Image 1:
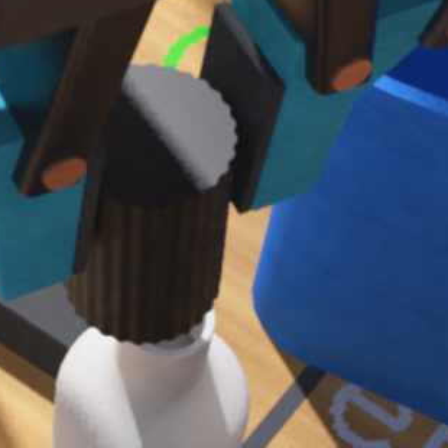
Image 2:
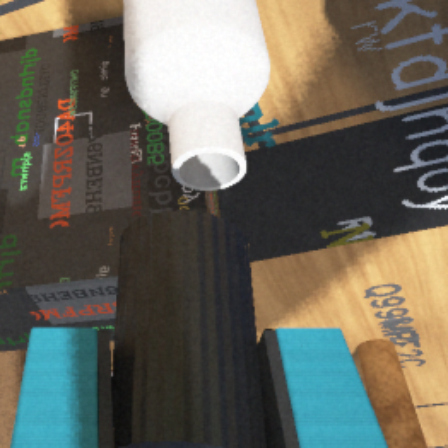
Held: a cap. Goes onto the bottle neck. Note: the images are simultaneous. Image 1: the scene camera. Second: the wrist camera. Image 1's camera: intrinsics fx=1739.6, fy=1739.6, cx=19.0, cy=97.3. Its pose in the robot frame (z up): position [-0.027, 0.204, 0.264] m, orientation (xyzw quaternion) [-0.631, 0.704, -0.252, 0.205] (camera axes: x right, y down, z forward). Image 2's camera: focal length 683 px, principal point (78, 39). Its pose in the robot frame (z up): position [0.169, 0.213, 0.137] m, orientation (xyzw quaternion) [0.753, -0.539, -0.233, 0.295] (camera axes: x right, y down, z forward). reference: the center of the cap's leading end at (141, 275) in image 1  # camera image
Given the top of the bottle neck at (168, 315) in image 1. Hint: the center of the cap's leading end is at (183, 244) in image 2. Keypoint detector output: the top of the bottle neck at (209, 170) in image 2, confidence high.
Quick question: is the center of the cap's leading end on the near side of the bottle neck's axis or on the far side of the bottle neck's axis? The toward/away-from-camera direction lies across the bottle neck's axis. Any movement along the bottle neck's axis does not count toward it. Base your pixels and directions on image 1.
near side

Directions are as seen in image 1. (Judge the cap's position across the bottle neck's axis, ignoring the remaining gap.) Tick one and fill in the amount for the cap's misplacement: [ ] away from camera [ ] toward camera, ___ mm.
Toward camera, 3 mm

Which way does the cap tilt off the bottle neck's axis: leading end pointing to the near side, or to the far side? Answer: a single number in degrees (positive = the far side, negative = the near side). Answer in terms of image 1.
2.0

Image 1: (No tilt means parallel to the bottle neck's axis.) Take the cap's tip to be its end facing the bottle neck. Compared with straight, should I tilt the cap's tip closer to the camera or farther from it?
Closer to the camera.

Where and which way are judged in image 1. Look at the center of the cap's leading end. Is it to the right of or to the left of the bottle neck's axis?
left

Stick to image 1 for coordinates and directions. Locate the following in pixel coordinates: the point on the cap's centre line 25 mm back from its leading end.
(146, 158)

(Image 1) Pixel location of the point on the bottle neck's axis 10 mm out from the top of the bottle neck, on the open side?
(176, 274)

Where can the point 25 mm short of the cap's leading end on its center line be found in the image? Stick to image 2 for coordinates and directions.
(185, 424)

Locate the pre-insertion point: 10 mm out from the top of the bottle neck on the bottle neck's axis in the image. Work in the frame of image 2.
(216, 224)

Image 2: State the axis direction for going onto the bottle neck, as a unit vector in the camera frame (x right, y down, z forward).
[0.03, -0.70, 0.72]

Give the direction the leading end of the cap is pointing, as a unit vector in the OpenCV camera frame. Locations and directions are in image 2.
[0.10, -0.69, 0.72]

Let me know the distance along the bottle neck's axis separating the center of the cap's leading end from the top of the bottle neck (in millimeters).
14 mm

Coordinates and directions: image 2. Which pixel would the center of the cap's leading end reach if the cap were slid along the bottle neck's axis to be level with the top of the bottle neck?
(177, 170)

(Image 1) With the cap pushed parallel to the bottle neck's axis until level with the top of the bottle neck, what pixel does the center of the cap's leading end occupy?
(132, 331)
